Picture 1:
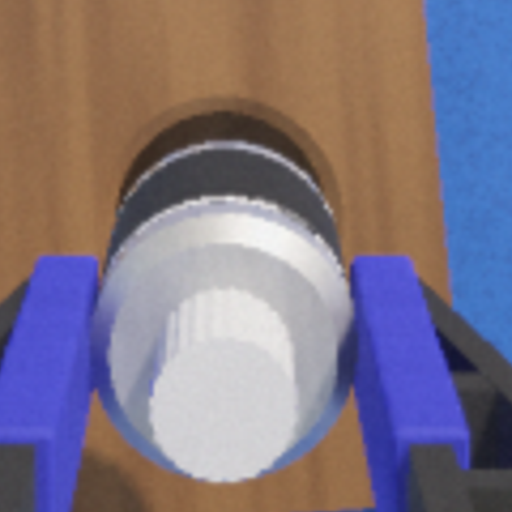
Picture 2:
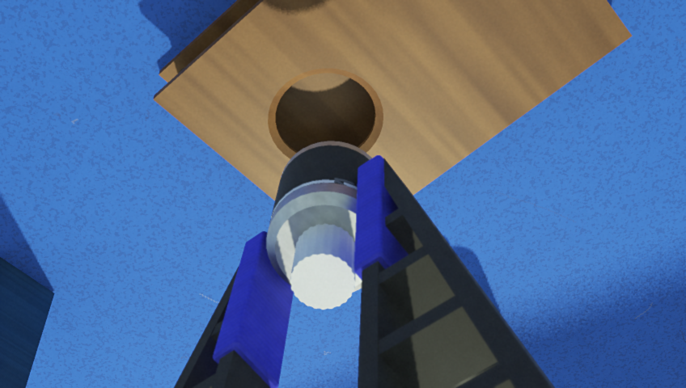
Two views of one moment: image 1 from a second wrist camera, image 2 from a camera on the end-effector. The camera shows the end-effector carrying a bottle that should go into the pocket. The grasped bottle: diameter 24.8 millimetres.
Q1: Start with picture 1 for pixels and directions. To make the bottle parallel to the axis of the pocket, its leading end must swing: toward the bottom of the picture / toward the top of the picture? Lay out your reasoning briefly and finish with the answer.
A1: Leading end at (224, 250)
30 mm back along its center line: (223, 353)
If it were straight, that would be at (228, 285)
The difference has a component of 69.3 px toward the bottom of the picture
At about 11.43 px/mm, that's 69.3 / 11.43 = 6.1 mm
Its tail end leans asin(6.1 / 30) = 12° that way, so its leading end points toward the top of the picture
So: Down

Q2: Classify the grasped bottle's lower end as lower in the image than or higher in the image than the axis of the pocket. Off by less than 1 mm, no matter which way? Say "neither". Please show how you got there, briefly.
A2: Leading end at (224, 250), pocket at (221, 220)
Gap along the axis ≈ 31.4 mm
Pushed straight in, it lands at (221, 224)
Its miss has a component of 4.0 px toward the bottom of the picture
Scale that way ≈ 8.15 px/mm
Offset = 4.0 / 8.15 = 0.5 mm
So: neither
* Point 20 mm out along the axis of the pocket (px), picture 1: (223, 236)
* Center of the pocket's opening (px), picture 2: (325, 120)
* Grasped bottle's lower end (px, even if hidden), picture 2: (332, 186)
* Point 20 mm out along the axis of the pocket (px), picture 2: (330, 161)
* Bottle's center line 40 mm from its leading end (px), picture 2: (323, 274)
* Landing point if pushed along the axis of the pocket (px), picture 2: (324, 119)

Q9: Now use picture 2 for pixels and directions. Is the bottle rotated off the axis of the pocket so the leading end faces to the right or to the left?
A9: Right

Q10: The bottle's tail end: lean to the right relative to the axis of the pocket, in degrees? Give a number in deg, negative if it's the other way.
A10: -5
